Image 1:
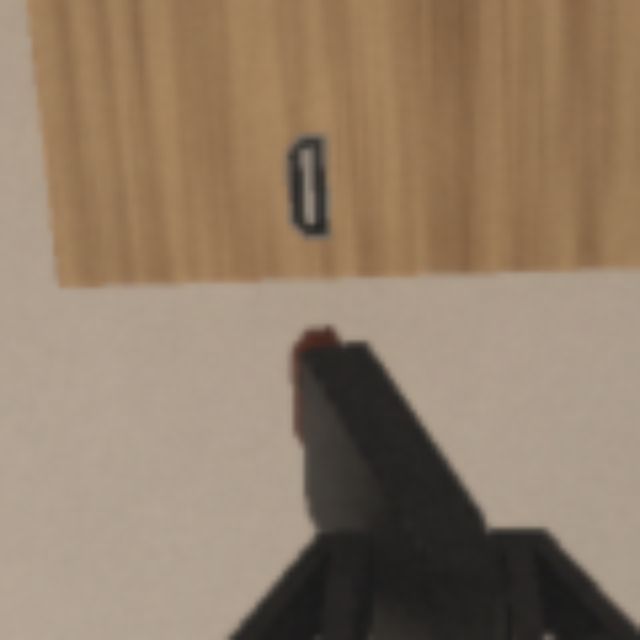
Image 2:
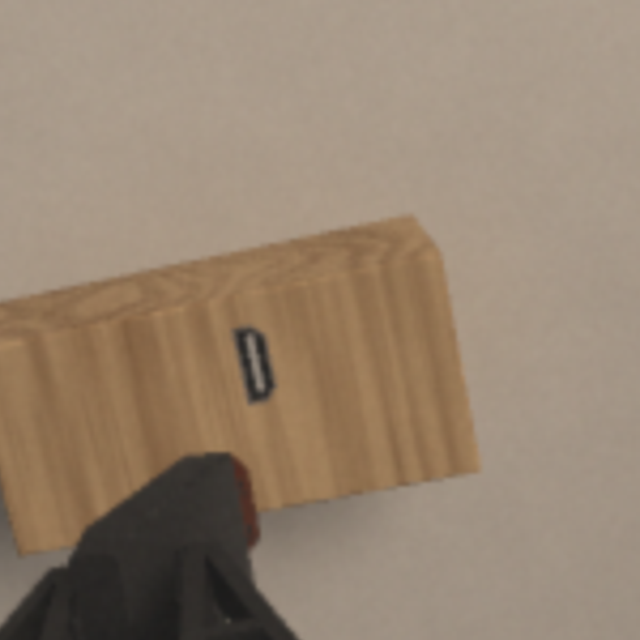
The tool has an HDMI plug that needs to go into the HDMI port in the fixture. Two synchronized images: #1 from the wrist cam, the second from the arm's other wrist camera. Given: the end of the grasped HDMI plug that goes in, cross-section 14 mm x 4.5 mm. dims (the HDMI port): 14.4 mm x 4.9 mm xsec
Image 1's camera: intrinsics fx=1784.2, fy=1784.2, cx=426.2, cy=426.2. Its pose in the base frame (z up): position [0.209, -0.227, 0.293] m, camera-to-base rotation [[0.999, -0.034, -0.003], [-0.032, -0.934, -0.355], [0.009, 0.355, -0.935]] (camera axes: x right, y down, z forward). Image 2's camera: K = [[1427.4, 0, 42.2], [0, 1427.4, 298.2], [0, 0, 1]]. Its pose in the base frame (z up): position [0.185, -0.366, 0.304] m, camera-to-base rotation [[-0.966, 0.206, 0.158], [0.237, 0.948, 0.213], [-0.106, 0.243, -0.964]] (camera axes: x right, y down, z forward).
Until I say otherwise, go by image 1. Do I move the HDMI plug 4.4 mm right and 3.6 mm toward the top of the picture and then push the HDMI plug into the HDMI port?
Not yet. That move goes the wrong way. Swing the HDMI plug's tail end 18° left and 8° toward the top of the picture, pivoting on its tip. Move the HDMI plug 4.4 mm left and 3.6 mm toward the top of the picture. Then slide it straight in.
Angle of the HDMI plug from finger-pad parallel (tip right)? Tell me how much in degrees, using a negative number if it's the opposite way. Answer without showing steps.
-18
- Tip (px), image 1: (312, 387)
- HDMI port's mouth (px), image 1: (308, 187)
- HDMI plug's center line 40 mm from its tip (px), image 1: (432, 592)
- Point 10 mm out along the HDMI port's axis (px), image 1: (304, 203)
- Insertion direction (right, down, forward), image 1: [-0.01, -0.36, 0.93]
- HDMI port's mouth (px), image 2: (255, 364)
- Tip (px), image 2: (240, 503)
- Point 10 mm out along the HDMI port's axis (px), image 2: (257, 379)
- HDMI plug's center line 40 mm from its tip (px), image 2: (134, 599)
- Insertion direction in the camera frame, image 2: [0.11, -0.24, 0.96]
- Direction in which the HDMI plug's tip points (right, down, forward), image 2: [0.43, -0.15, 0.89]
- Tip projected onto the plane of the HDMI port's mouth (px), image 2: (229, 350)
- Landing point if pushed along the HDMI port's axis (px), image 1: (339, 211)
